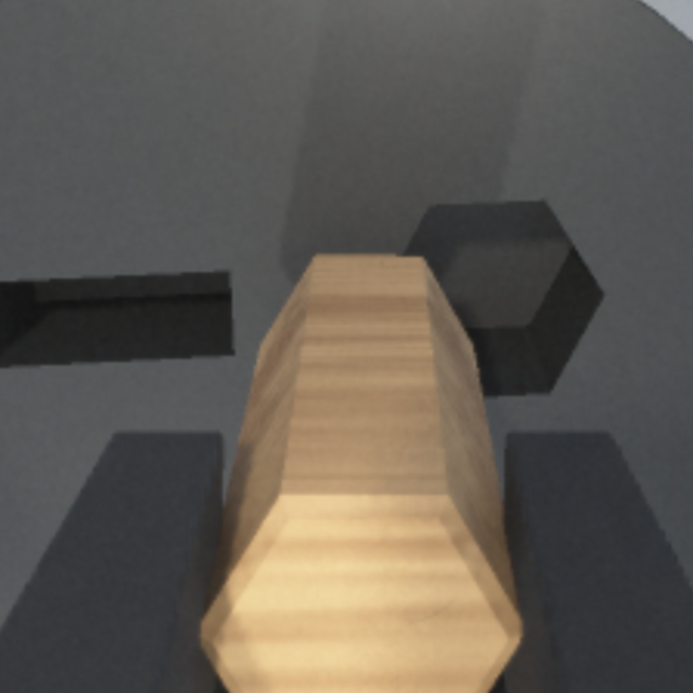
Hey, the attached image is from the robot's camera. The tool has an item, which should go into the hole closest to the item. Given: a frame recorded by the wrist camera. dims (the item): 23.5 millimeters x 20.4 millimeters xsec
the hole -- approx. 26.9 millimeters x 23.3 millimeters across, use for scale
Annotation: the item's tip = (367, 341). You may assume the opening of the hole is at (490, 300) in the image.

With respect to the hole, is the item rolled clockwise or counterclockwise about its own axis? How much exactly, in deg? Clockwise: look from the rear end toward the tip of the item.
3.3 deg clockwise
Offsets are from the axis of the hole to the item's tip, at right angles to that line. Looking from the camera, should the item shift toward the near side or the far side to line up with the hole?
Near side
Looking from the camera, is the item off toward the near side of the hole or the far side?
Far side
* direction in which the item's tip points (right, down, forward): [-0.07, -0.12, 0.99]
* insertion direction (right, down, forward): [-0.07, -0.12, 0.99]
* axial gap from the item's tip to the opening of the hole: 0.56 cm
